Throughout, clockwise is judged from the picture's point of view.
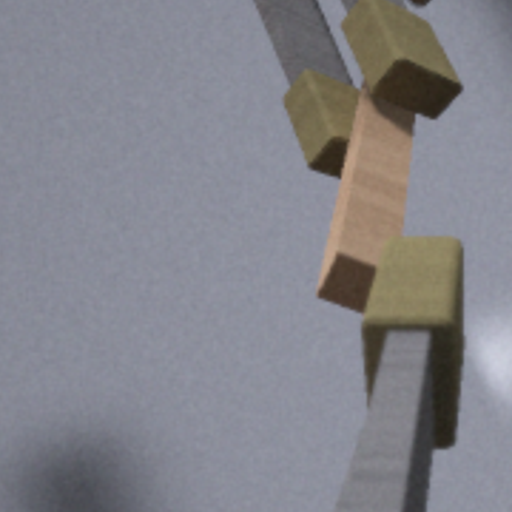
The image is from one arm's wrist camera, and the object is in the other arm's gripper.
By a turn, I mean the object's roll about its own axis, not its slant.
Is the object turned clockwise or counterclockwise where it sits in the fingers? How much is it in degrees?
14° counterclockwise
